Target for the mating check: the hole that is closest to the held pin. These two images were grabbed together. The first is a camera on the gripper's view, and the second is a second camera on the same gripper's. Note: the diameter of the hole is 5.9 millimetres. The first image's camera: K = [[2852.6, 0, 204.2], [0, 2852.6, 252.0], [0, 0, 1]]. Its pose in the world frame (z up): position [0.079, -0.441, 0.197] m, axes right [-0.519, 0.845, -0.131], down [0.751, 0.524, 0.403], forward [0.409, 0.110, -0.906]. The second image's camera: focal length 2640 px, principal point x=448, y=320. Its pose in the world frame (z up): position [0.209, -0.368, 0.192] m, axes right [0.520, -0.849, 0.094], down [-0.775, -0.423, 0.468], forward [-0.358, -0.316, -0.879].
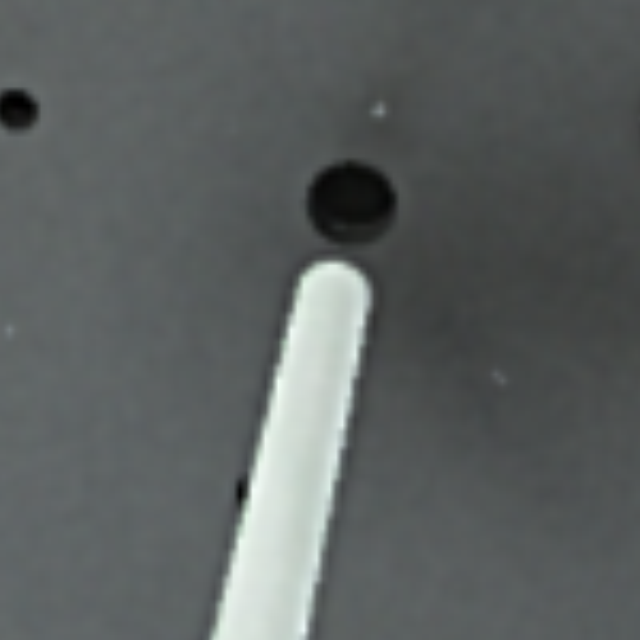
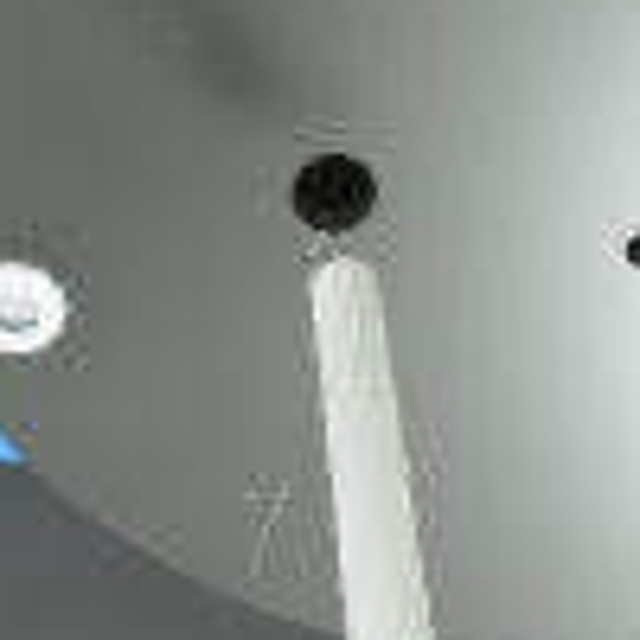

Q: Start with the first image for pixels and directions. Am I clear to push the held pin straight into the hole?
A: Yes. It's lined up and straight, so slide it straight in.

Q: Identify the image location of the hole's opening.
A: x=351, y=204

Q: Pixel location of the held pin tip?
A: x=333, y=294

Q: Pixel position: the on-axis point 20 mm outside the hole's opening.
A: x=322, y=338

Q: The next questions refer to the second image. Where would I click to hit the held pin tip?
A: x=344, y=288

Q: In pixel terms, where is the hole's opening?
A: x=334, y=193

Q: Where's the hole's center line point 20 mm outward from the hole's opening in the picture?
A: x=352, y=331

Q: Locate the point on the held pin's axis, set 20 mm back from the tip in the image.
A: x=365, y=447

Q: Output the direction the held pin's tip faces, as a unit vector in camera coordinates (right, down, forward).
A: [-0.09, -0.47, 0.88]

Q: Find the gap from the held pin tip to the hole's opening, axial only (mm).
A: 14.0

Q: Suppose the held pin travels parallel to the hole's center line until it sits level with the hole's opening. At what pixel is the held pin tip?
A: x=332, y=194

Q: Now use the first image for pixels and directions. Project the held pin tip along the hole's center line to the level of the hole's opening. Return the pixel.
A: x=353, y=203

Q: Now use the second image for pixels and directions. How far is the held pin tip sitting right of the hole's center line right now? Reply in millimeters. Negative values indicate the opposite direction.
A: -0.1
